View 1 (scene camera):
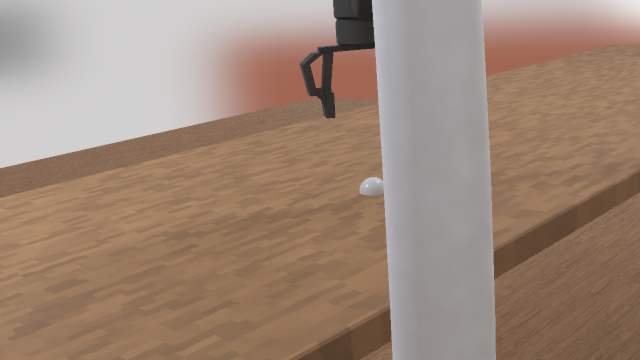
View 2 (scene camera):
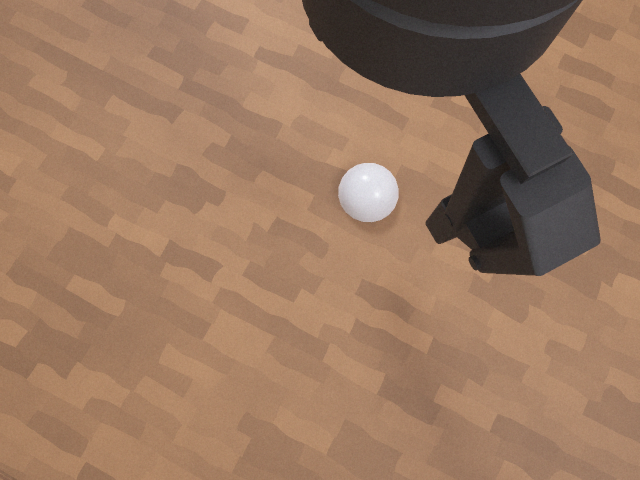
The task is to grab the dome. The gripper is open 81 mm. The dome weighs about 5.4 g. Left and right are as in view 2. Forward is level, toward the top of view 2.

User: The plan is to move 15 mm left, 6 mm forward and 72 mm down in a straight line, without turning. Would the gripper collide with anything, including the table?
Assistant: No.
